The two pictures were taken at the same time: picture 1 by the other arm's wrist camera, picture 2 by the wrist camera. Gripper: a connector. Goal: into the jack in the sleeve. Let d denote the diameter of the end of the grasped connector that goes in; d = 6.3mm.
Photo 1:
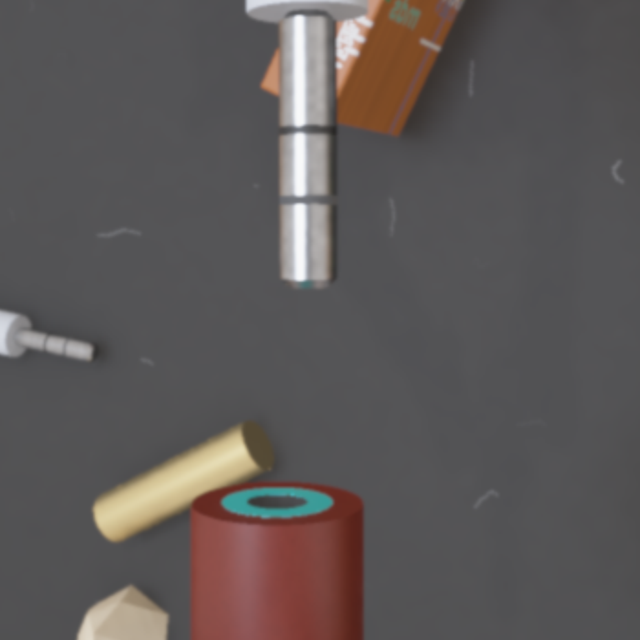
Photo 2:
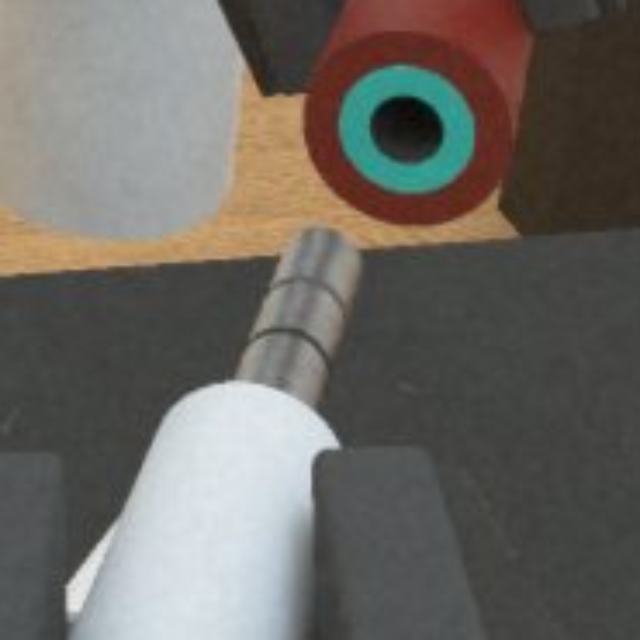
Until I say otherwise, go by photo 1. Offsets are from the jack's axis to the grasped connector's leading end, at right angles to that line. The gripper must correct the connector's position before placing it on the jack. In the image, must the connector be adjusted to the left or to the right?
To the left
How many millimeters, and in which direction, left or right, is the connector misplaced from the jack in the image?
3.5 mm, right
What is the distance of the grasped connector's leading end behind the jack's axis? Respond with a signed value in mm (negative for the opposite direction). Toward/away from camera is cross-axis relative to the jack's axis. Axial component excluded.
-0.5
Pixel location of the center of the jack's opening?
(277, 501)
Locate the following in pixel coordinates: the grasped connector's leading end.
(308, 286)
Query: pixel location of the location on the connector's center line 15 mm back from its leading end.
(308, 150)
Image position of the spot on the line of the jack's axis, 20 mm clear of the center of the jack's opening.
(276, 321)
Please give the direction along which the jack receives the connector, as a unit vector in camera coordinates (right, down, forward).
[0.00, 1.00, 0.01]
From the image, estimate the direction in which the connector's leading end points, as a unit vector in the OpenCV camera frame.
[0.00, 1.00, 0.01]
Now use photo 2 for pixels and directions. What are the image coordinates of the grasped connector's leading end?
(324, 257)
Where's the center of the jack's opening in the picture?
(406, 129)
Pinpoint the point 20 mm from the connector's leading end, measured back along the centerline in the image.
(278, 392)
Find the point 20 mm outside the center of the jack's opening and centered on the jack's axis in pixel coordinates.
(375, 232)
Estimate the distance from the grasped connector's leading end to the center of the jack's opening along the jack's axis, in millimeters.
23.8
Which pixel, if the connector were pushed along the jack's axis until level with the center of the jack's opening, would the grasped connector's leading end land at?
(367, 132)
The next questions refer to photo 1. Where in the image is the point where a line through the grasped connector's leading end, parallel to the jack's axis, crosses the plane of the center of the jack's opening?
(309, 503)
